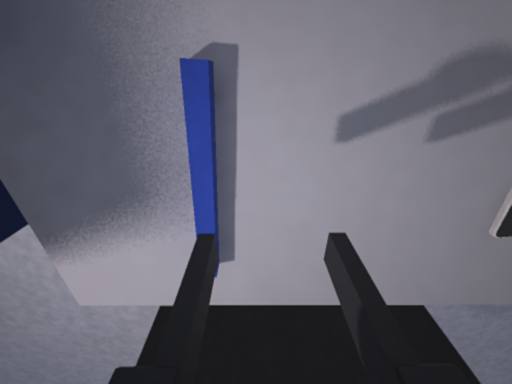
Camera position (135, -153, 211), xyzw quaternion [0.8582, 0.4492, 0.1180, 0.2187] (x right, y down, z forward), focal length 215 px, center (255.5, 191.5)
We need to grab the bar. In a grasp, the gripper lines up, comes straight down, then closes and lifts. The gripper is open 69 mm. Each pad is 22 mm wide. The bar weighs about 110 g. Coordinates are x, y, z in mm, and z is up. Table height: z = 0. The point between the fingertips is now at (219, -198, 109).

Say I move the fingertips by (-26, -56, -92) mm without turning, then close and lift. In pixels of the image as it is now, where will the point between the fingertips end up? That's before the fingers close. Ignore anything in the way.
(205, 191)

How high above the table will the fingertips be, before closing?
17 mm

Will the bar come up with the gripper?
Yes.
